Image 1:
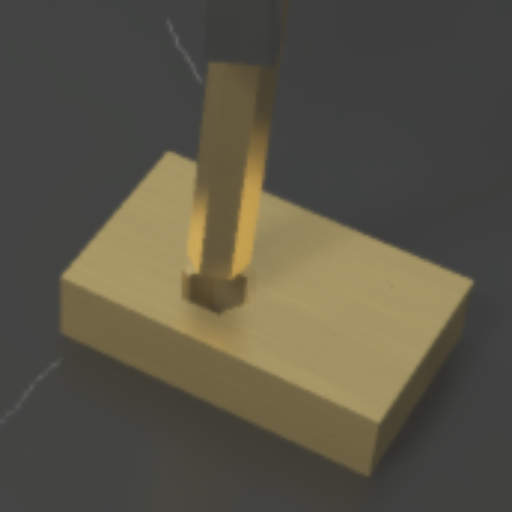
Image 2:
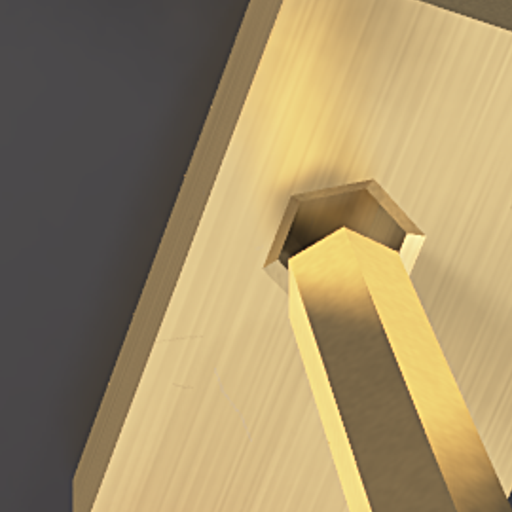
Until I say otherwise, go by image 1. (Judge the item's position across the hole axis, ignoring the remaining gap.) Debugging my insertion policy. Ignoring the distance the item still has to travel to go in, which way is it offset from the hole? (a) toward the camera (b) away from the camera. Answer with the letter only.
a
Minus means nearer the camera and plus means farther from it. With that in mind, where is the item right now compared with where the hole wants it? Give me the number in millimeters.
-0.9 mm
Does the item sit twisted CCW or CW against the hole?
It sits twisted 21° CCW.
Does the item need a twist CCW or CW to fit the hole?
It needs a 21° twist CW.
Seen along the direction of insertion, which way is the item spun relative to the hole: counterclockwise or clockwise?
It's spun counterclockwise.
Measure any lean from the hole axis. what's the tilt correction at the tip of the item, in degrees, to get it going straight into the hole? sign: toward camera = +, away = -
-2°
